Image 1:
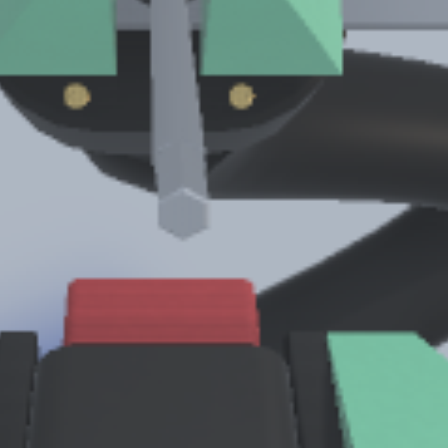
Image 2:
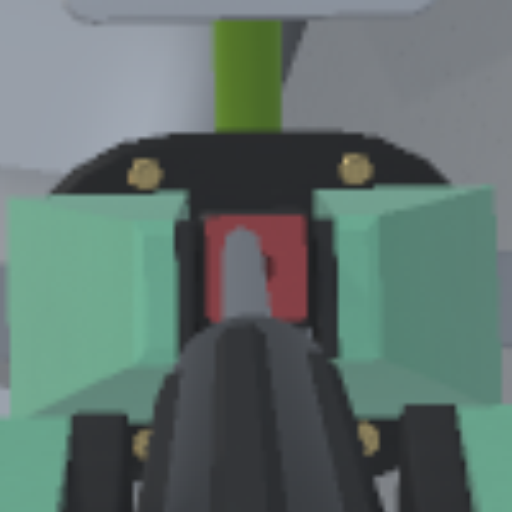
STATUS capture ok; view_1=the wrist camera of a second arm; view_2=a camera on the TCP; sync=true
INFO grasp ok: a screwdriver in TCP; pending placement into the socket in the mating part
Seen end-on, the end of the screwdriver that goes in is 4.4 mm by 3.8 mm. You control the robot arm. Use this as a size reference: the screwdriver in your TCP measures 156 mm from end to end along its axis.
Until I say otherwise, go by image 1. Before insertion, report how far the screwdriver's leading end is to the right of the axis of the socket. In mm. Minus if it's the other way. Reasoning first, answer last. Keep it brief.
Leading end at (183, 215), socket at (160, 352)
Gap along the axis ≈ 13.1 mm
Pushed straight in, it lands at (187, 330)
Its miss has a component of 27.5 px right
Scale that way ≈ 14.94 px/mm
Offset = 27.5 / 14.94 = 1.8 mm
Final answer: +1.8
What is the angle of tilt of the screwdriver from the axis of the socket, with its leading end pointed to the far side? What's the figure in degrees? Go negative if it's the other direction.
-11
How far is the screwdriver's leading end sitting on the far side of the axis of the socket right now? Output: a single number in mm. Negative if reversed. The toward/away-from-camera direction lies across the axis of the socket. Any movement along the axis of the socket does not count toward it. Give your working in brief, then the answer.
Leading end at (183, 215), socket at (160, 352)
Gap along the axis ≈ 13.1 mm
Pushed straight in, it lands at (187, 330)
Its miss has a component of 22.0 px to the near side
Scale that way ≈ 11.33 px/mm
Offset = 22.0 / 11.33 = 1.9 mm
Final answer: -1.9
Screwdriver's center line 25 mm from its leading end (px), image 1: (175, 104)
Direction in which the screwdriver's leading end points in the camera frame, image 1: [0.01, 0.37, -0.93]
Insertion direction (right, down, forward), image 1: [0.00, 0.54, -0.84]
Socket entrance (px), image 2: (256, 267)
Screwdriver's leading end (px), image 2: (241, 244)
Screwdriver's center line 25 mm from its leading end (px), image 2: (243, 277)
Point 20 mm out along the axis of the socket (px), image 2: (257, 258)
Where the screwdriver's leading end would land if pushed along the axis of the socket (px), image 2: (241, 251)
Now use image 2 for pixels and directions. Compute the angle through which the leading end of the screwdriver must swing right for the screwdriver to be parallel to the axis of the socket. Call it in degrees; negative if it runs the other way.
+1
